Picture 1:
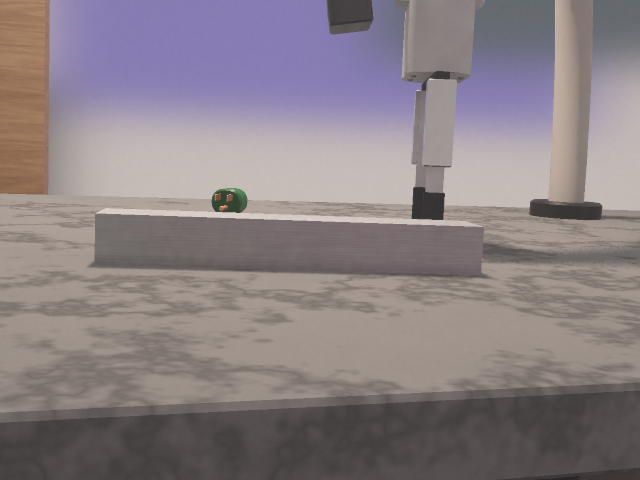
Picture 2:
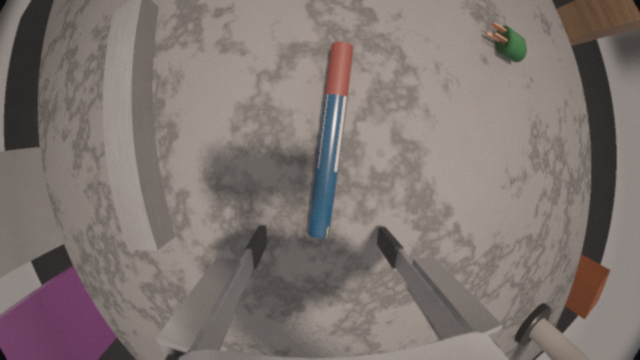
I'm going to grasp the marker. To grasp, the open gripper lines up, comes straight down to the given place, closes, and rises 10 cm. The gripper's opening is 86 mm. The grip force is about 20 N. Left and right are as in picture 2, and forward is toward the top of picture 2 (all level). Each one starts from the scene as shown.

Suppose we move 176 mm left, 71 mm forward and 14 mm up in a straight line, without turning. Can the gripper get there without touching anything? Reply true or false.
false

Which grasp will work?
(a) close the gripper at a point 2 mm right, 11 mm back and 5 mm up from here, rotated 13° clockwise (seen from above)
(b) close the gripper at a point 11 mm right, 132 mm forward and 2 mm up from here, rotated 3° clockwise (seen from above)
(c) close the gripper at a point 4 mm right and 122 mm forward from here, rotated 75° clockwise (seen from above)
(b)

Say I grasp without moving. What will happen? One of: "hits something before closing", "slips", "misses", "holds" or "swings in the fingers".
holds

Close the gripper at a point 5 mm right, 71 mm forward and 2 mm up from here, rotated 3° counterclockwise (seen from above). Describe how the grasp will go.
It's held firmly, and lifts cleanly.

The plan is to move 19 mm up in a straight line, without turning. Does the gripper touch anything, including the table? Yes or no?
No

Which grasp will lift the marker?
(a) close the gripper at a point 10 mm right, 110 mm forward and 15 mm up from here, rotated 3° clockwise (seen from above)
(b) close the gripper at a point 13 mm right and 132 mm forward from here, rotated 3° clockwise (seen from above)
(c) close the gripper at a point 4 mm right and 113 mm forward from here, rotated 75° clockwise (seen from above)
(b)
